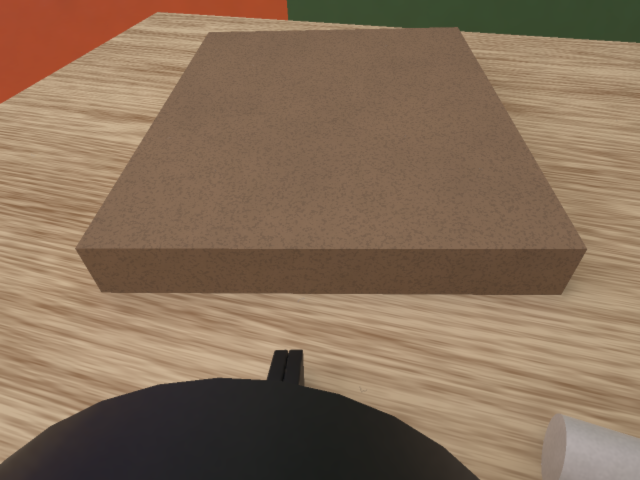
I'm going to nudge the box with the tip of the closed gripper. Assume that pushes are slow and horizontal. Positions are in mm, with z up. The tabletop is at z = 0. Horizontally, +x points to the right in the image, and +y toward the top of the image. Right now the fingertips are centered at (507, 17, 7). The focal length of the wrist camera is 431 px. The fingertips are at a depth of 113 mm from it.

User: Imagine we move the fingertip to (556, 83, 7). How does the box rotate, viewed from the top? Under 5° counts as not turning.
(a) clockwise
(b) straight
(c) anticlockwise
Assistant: c

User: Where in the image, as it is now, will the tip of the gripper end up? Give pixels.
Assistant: (430, 206)
